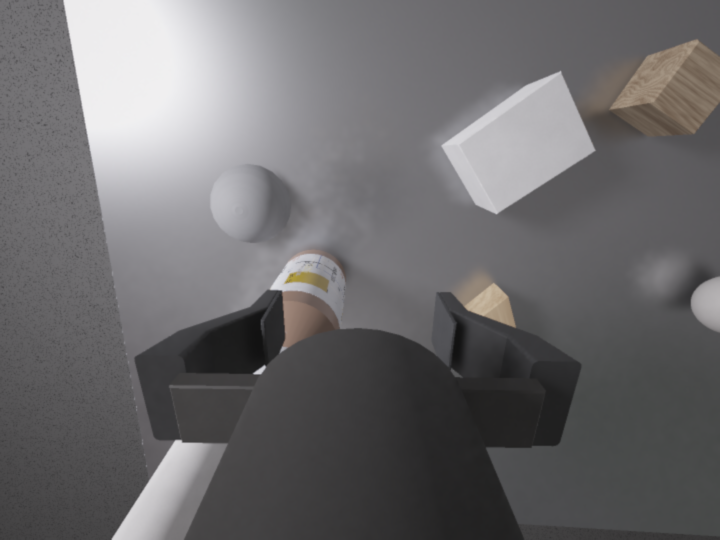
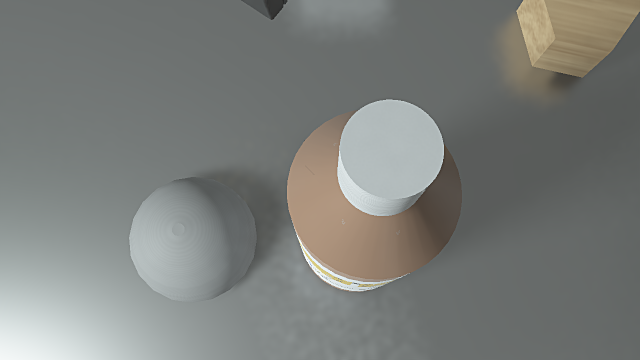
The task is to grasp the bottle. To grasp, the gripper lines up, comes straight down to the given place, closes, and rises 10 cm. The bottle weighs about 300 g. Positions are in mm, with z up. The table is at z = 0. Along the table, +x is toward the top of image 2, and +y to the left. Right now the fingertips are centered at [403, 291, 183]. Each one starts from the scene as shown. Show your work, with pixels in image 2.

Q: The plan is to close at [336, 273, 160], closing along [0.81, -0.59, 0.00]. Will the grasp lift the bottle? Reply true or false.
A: Open fingertips: [322, 246] and [449, 70]
Their height above the table: 160 mm
Way in: clear.
The fingers overlap it by 10 mm from their tips.
Width at the pads: 27 mm
Once gripped, the pads press on it head-on.
Weight: about 300 g
Center of mass: [364, 214], 0 mm horizontally from the middle of where it's gripped
The pads can hold that.
Answer: true

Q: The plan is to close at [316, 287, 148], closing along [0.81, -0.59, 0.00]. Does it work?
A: Open fingertips: [274, 318] and [399, 145]
Their height above the table: 148 mm
Way in: a finger hits the bottle at [387, 99].
Answer: No

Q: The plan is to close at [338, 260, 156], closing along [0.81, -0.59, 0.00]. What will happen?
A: Open fingertips: [369, 239] and [489, 68]
Their height above the table: 156 mm
Way in: clear.
The fingers overlap it by 14 mm from their tips.
Width at the pads: 28 mm
Once gripped, the pads press on it head-on.
Weight: about 300 g
Center of mass: [364, 214], 7 mm horizontally from the middle of where it's gripped
The pads can hold that.
Answer: It's held firmly, and lifts cleanly.

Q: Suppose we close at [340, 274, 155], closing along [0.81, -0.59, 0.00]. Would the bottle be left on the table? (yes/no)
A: Open fingertips: [319, 234] and [442, 65]
Their height above the table: 155 mm
Way in: clear.
The fingers overlap it by 15 mm from their tips.
Width at the pads: 27 mm
Once gripped, the pads press on it head-on.
Weight: about 300 g
Center of mass: [364, 214], 4 mm horizontally from the middle of where it's gripped
The pads can hold that.
Answer: no

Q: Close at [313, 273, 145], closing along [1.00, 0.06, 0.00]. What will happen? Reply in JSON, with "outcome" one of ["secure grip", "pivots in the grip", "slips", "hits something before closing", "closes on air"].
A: Open fingertips: [374, 140] and [394, 353]
Their height above the table: 145 mm
Way in: a finger hits the bottle at [413, 106].
Answer: {"outcome": "hits something before closing"}

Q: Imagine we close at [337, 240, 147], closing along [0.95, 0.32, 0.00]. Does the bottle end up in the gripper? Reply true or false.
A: Open fingertips: [448, 71] and [532, 261]
Their height above the table: 147 mm
Way in: clear.
Between the pads: nothing. They close 6 mm to the side of it.
Answer: false
